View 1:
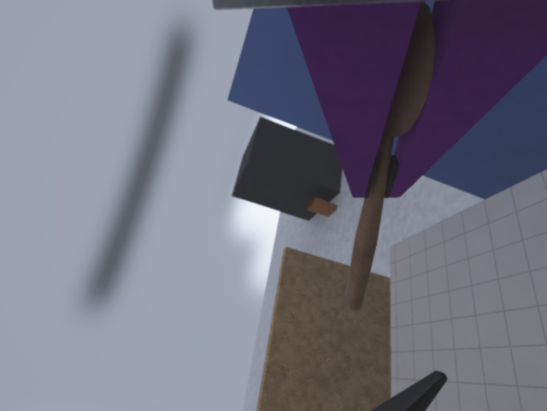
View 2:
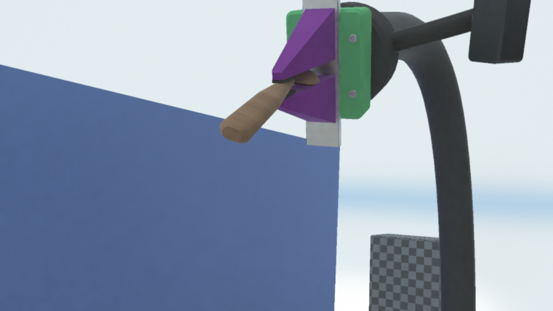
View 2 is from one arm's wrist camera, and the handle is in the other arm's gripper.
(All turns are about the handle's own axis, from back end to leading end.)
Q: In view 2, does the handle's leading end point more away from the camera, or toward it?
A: toward

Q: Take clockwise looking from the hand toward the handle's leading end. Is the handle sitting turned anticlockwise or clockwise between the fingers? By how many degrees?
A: anticlockwise, 21°
